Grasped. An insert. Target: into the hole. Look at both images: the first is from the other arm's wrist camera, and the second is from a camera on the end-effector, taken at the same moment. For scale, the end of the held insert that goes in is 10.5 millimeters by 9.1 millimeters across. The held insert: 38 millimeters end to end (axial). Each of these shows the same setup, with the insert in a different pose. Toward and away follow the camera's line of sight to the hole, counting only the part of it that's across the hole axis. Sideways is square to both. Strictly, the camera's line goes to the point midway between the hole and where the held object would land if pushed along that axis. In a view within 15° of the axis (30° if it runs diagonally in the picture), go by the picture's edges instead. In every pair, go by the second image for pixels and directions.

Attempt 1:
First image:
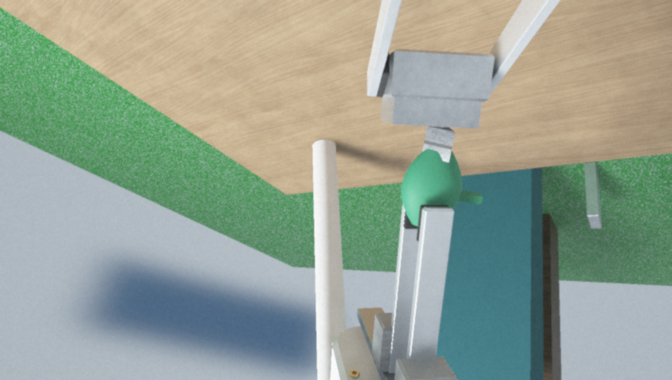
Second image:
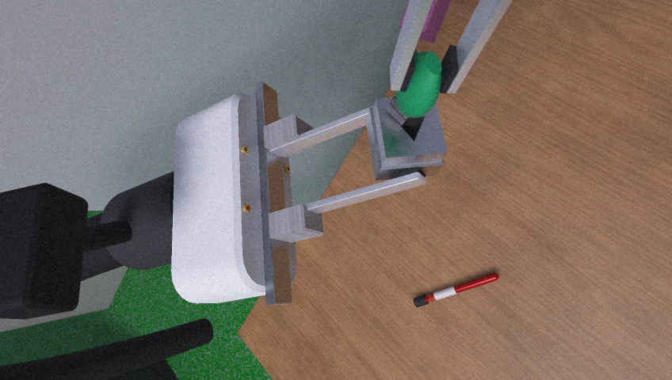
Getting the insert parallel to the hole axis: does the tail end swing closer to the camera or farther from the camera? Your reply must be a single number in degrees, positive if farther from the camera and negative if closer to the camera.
0
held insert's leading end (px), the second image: [398, 113]

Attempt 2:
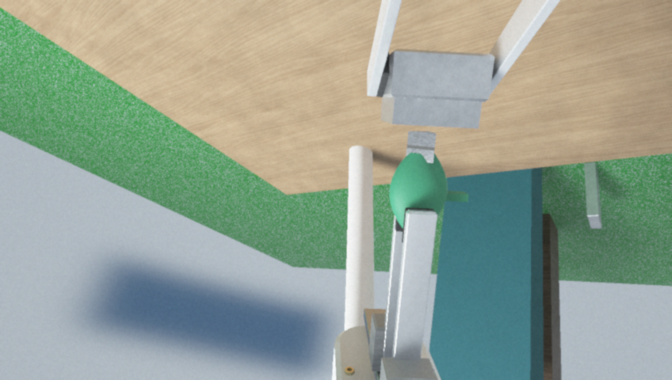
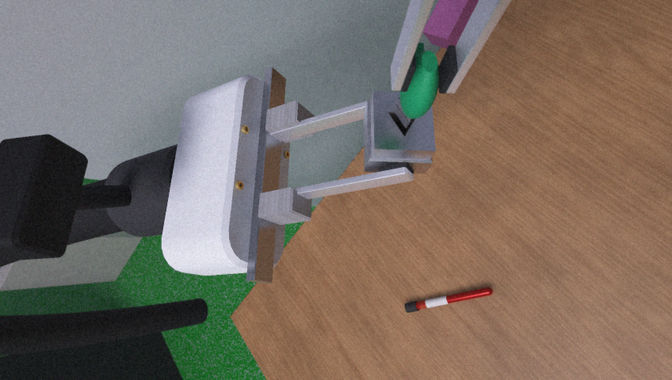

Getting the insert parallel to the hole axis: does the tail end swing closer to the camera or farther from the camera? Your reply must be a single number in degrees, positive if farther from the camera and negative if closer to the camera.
0
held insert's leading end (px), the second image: [405, 117]

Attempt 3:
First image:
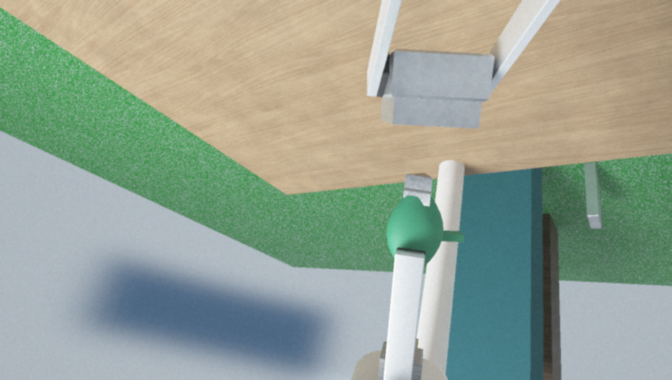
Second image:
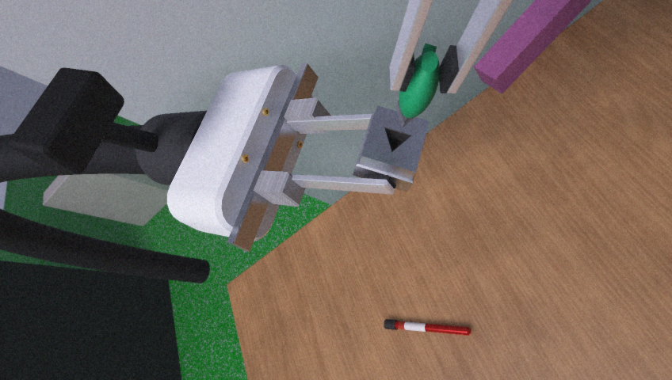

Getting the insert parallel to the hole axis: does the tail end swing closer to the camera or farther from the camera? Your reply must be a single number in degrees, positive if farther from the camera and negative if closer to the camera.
0
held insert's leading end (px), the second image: [405, 117]

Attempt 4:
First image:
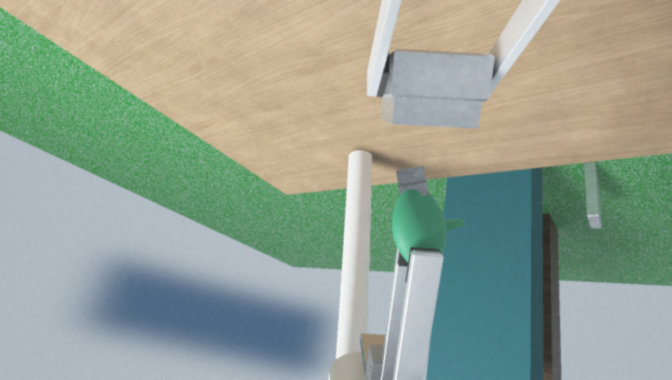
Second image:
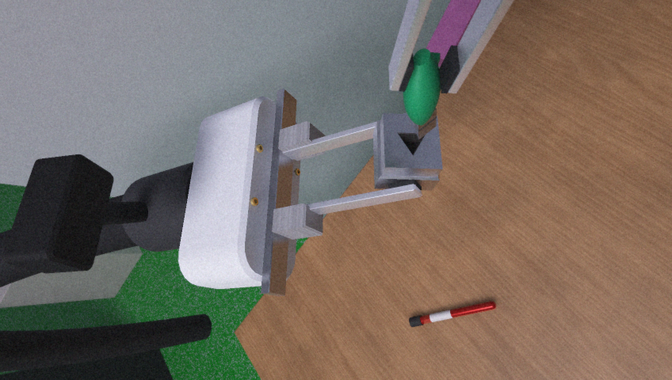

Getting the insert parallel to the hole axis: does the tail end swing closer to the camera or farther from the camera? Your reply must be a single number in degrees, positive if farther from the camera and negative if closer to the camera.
-5
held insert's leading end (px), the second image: [422, 129]

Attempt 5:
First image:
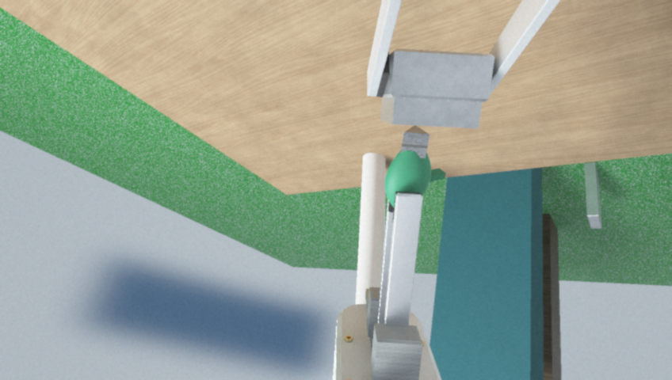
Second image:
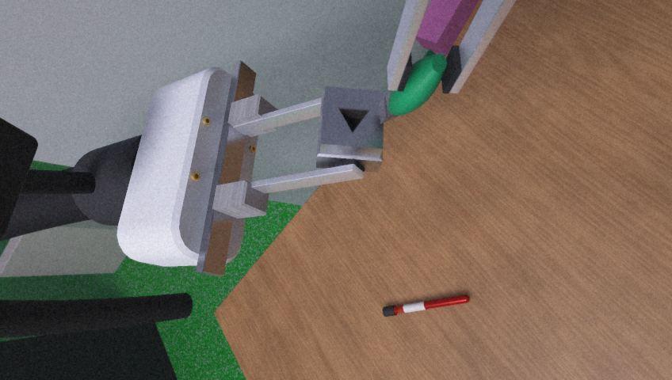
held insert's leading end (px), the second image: [385, 114]

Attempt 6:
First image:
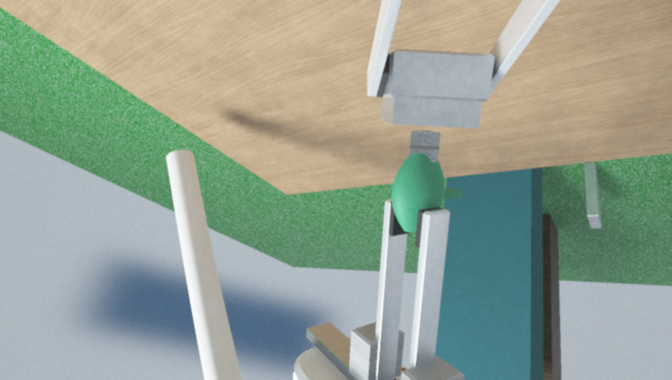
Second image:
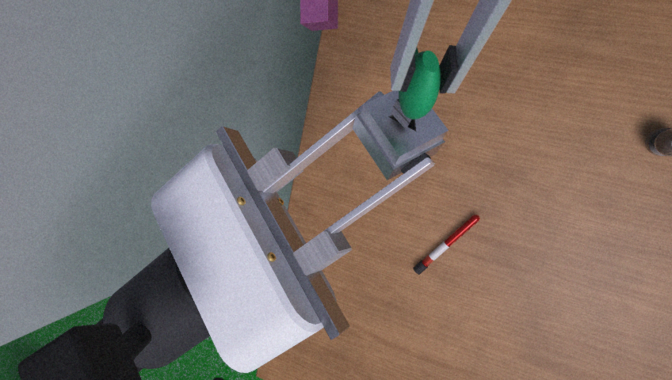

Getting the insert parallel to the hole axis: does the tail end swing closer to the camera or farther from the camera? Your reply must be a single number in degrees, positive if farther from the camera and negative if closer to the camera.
0
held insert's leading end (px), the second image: [403, 118]
